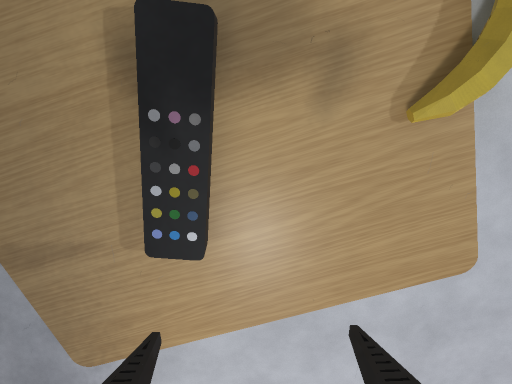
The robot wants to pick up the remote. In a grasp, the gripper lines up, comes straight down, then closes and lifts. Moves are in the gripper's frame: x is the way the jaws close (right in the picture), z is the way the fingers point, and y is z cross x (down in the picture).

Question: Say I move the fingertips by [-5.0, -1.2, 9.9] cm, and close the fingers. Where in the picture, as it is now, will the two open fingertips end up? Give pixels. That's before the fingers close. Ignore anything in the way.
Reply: [127, 210] and [236, 207]

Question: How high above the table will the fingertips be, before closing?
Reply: 0.6 cm

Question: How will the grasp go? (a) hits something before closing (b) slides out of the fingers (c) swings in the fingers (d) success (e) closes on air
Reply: d
